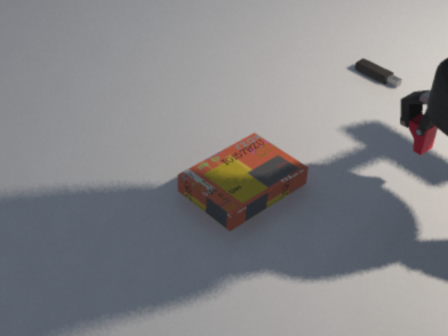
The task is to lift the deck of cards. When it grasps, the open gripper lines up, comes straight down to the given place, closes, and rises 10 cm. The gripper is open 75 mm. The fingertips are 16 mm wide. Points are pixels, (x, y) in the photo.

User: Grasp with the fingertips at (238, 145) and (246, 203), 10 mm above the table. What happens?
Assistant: A finger hits the deck of cards on the way in.
